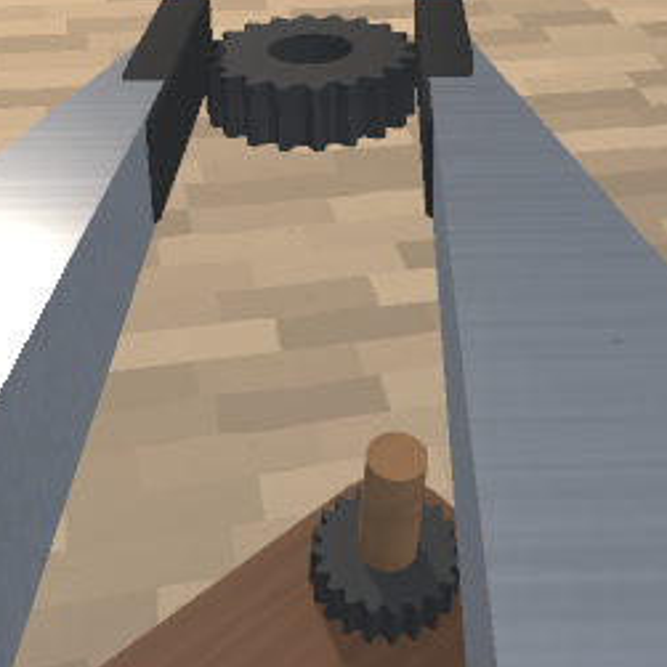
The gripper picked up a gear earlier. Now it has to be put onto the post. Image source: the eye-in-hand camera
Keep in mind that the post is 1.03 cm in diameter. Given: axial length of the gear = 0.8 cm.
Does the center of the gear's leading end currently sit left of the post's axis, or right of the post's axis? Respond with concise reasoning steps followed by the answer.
Lower end at (312, 106), post at (397, 455)
Gap along the axis ≈ 73.6 mm
Pushed straight on, it lands at (289, 514)
Its miss has a component of 102.2 px left
Scale that way ≈ 6.3 px/mm
Offset = 102.2 / 6.3 = 16.2 mm
Final answer: Left
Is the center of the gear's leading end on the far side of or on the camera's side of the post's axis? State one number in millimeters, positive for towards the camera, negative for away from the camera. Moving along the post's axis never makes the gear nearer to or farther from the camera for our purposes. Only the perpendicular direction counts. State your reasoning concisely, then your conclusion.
Lower end at (312, 106), post at (397, 455)
Gap along the axis ≈ 73.6 mm
Pushed straight on, it lands at (289, 514)
Its miss has a component of 67.1 px towards the camera
Scale that way ≈ 5.07 px/mm
Offset = 67.1 / 5.07 = 13.2 mm
Final answer: +13.2
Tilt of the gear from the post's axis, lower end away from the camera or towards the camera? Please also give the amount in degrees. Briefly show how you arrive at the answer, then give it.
Lower end at (312, 106)
10 mm back along its center line: (310, 31)
If it were straight, that would be at (316, 36)
The difference has a component of 5.2 px away from the camera
At about 3.88 px/mm, that's 5.2 / 3.88 = 1.3 mm
Its back end leans asin(1.3 / 10) = 7° that way, so its lower end points towards the camera
Final answer: Towards, 7°
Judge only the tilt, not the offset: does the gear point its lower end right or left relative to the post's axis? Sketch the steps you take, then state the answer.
Lower end at (312, 106)
10 mm back along its center line: (310, 31)
If it were straight, that would be at (316, 36)
The difference has a component of 7.5 px left
At about 8.2 px/mm, that's 7.5 / 8.2 = 0.9 mm
Its back end leans asin(0.9 / 10) = 5° that way, so its lower end points right
Final answer: Right
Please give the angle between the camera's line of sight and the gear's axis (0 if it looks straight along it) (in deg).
67°
